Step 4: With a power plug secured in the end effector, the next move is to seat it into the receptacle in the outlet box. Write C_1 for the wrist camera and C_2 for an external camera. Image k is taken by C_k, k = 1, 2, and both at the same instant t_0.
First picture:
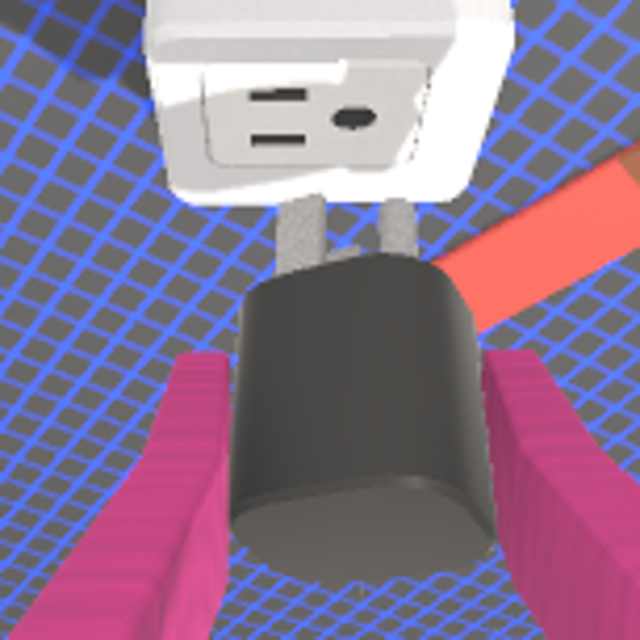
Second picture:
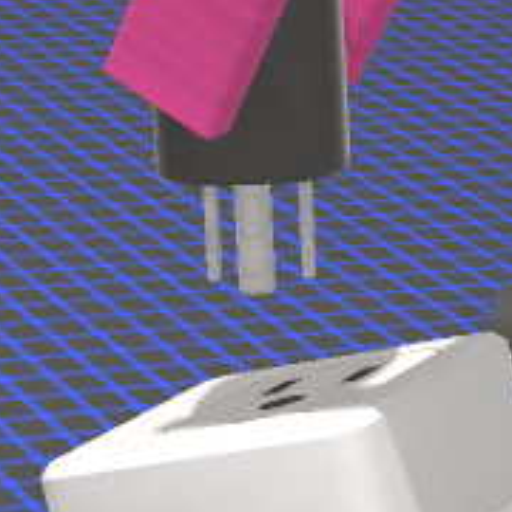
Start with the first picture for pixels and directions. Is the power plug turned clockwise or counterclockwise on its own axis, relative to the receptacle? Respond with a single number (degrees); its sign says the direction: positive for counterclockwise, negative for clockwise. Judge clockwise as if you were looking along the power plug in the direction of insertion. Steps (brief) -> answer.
Across its tip, its midline runs from [301, 230] to [413, 201]
Matched to the receptacle, that would run from [295, 214] to [416, 218]
So it's rolled about 26° counterclockwise
Final answer: 26

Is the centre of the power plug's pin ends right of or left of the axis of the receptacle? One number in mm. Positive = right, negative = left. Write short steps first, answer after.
Tip at [356, 216], receptacle at [313, 118]
Gap along the axis ≈ 15.9 mm
Pushed straight in, it lands at [350, 114]
Its miss has a component of 37.2 px right
Scale that way ≈ 6.97 px/mm
Offset = 37.2 / 6.97 = 5.3 mm
Final answer: 5.3

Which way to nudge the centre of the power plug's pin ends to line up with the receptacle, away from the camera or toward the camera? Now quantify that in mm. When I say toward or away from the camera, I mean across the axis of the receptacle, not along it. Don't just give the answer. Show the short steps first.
The first picture: tip at [356, 216], receptacle at [313, 118]
The second picture: tip at [260, 283], receptacle at [302, 390]
Let g be the gap along the axis, d the offset away from the first picture's camera, and s the offset to the right in the first picture
s ≈ 5.3 mm
In the first picture it looks 13.3 mm out along the axis: 0.86 g + 0.51 d - 0.01 s = 13.3
In the second picture it looks -1.8 mm across the axis (right is positive): -0.88 d - 0.47 s = -1.8
Solving: g = 16.0 mm, d = -0.8 mm
Final answer: Away, 0.8 mm

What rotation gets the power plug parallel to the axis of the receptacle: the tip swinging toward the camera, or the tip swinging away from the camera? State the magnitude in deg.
Toward, 12 deg
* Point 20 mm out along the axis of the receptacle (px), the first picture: [317, 247]
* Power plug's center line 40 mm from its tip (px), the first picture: [360, 509]
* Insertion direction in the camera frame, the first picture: [-0.01, -0.85, 0.53]
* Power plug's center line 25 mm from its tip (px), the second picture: [250, 96]
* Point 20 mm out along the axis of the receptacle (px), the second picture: [264, 246]
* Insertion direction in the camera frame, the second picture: [0.25, 0.97, 0.00]
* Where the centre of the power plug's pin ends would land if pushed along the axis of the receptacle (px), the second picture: [290, 399]

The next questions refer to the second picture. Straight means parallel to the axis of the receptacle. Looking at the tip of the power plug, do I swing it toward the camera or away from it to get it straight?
Toward

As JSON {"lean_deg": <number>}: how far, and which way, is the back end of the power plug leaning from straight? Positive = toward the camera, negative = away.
{"lean_deg": 4}
